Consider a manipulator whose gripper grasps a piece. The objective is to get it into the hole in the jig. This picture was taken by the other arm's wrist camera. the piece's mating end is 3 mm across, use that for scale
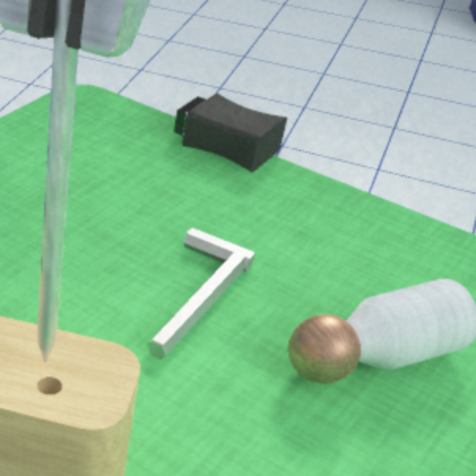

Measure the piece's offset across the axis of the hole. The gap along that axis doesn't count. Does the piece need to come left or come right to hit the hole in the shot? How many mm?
Right, 0.9 mm
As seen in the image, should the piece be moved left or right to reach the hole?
Right
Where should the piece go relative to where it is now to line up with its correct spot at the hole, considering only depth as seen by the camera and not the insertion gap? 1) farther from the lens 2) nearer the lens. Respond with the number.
1
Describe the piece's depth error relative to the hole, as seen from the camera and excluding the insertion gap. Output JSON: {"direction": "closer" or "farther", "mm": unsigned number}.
{"direction": "closer", "mm": 1.5}
